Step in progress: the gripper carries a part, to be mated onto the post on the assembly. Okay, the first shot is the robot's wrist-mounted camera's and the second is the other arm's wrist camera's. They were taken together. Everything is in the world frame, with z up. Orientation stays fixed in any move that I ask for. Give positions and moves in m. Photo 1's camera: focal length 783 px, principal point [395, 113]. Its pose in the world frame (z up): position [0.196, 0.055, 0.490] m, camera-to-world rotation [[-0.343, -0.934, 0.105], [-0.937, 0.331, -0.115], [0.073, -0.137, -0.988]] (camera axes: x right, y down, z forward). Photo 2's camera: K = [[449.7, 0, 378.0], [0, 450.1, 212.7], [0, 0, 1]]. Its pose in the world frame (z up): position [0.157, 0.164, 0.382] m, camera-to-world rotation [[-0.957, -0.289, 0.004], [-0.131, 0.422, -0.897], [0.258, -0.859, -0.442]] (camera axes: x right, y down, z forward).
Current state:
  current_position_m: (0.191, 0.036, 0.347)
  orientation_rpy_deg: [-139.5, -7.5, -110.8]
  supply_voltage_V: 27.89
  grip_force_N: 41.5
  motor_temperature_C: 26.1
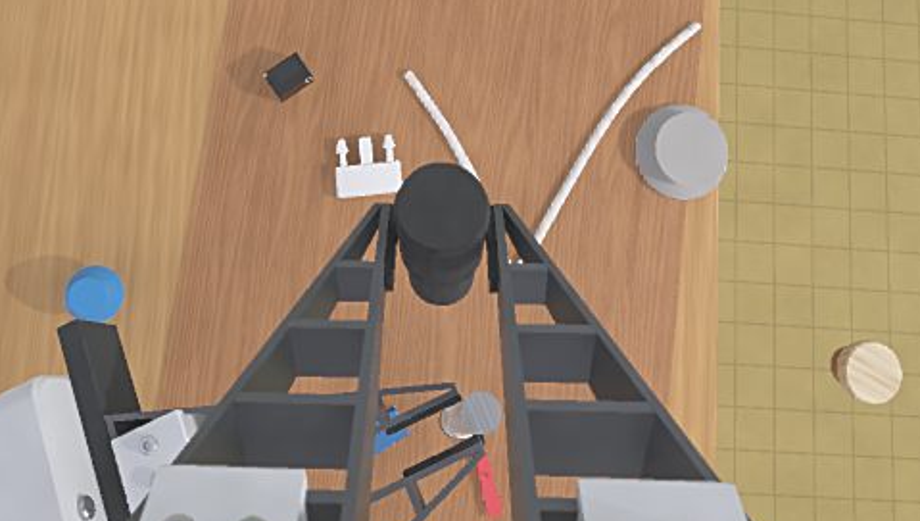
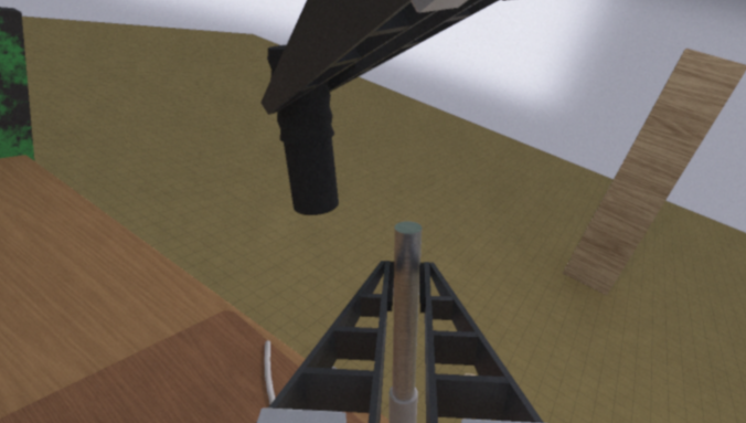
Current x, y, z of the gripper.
(0.191, 0.036, 0.347)

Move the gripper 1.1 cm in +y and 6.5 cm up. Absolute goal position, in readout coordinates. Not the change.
(0.191, 0.047, 0.412)

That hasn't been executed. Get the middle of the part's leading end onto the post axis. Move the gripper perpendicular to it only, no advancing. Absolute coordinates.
(0.162, 0.039, 0.355)
